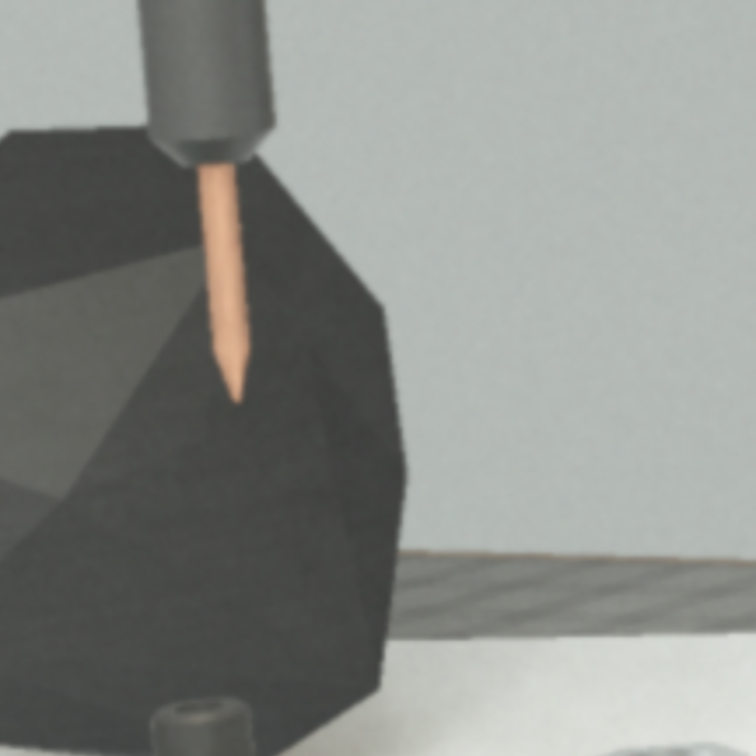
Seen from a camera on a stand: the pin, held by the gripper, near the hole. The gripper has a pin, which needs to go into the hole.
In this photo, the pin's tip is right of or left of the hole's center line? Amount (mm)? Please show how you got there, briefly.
Tip at (236, 400), hole at (199, 707)
Gap along the axis ≈ 19.9 mm
Pushed straight in, it lands at (267, 699)
Its miss has a component of 68.5 px right
Scale that way ≈ 15.33 px/mm
Offset = 68.5 / 15.33 = 4.5 mm
Final answer: 4.5 mm right
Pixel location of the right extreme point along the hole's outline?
(224, 704)
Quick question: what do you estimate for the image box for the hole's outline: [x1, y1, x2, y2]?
[174, 702, 224, 712]
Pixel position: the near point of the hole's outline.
(199, 711)
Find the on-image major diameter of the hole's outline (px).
50
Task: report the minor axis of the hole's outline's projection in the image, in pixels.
9
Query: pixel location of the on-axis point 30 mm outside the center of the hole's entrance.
(152, 254)
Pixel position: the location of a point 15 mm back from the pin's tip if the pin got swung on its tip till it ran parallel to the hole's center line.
(213, 173)
